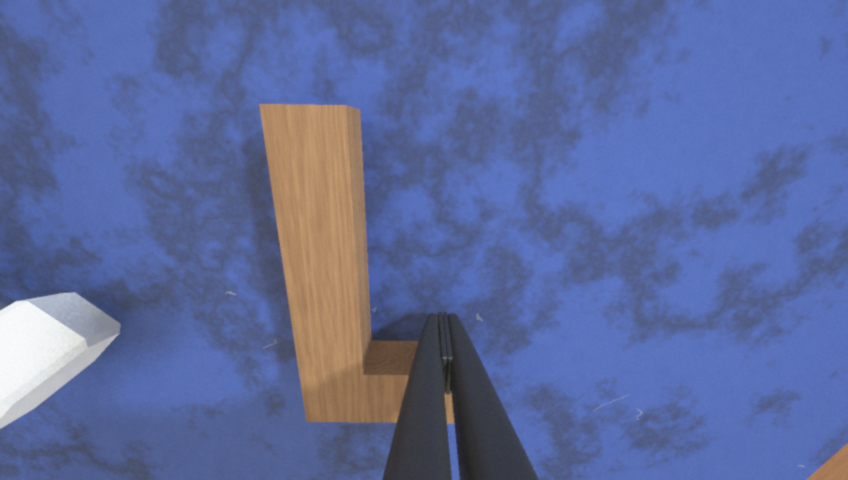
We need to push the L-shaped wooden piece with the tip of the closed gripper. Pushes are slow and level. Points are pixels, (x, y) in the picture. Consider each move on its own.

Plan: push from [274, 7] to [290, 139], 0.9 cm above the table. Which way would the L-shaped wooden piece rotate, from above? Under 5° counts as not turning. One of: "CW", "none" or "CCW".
none

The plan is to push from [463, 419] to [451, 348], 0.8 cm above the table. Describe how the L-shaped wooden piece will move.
It slides, and turns counterclockwise by about 15° (seen from above).

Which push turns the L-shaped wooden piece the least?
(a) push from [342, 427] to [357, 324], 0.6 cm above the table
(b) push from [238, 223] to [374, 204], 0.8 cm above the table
(a)

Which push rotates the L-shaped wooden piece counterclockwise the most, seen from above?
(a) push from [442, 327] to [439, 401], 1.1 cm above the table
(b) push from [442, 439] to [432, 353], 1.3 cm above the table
(b)

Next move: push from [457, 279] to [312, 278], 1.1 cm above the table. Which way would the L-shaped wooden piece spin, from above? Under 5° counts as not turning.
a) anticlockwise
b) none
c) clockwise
a

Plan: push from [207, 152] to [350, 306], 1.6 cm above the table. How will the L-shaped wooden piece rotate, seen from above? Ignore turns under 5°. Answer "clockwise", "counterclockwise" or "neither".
clockwise

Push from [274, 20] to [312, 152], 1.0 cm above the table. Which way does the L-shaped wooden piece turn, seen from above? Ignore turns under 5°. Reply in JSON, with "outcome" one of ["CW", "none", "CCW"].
{"outcome": "none"}

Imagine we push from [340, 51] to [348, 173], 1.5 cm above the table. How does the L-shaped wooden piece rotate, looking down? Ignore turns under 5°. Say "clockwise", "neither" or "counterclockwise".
neither

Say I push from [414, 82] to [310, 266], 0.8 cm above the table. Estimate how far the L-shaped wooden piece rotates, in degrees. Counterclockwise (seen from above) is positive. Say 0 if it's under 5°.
30
